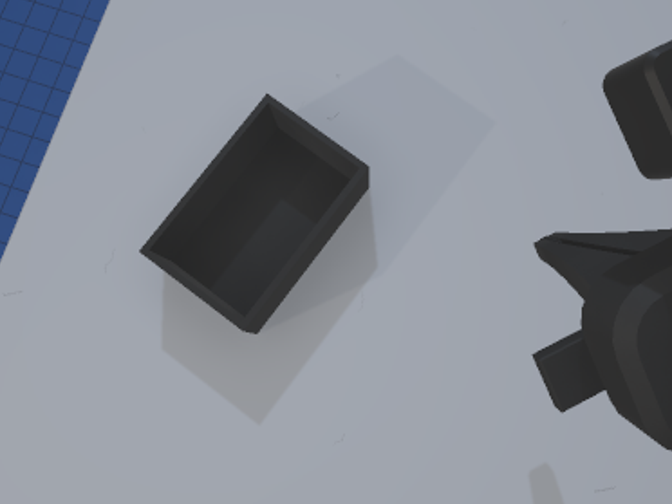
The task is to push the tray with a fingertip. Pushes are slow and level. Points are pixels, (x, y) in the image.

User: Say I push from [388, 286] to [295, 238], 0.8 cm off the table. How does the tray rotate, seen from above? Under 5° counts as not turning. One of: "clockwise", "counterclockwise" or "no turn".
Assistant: no turn
